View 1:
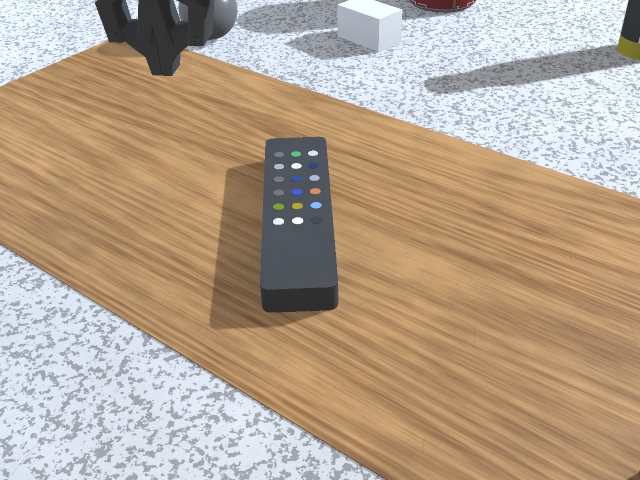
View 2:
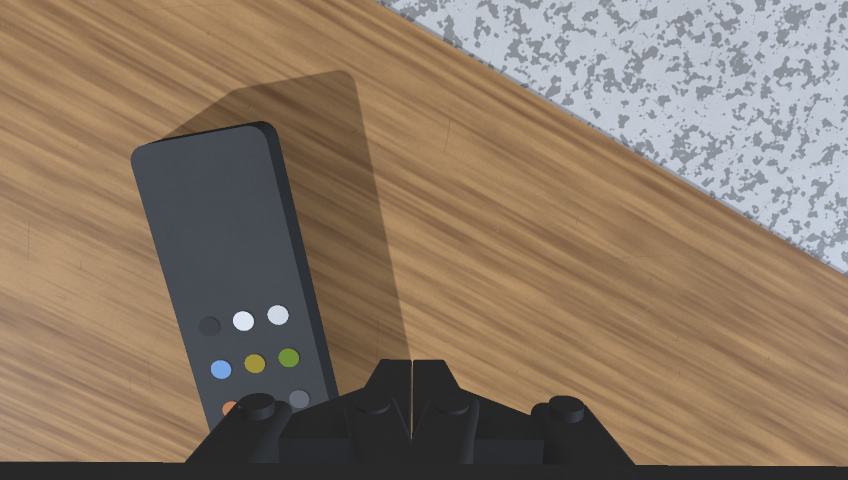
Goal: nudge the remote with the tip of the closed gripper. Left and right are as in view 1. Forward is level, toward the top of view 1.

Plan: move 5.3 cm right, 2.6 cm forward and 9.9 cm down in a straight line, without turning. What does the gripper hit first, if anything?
Nothing
